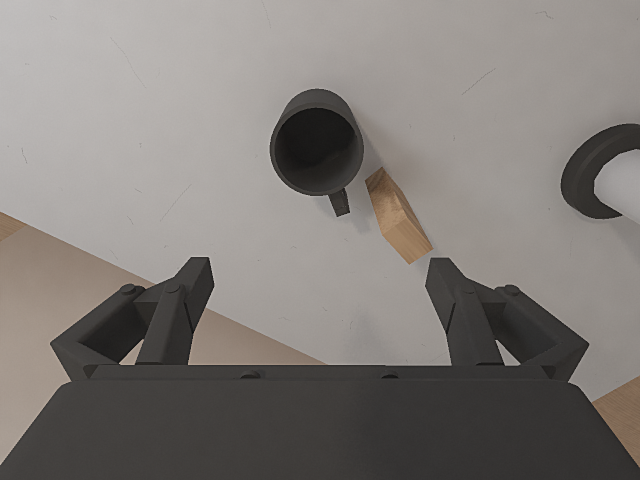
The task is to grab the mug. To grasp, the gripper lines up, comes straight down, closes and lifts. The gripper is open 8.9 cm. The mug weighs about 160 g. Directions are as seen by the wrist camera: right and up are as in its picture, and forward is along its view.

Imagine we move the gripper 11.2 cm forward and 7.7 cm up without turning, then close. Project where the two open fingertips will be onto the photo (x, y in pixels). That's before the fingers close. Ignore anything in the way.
(260, 154) and (379, 154)

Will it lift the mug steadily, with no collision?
Yes

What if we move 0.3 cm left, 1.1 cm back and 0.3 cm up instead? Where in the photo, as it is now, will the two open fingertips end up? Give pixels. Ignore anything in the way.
(195, 267) and (429, 268)

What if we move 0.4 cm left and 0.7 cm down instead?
(203, 289) and (418, 289)

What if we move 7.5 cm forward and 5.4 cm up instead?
(250, 175) and (390, 175)

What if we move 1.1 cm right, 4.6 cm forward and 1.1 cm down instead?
(258, 283) and (420, 283)
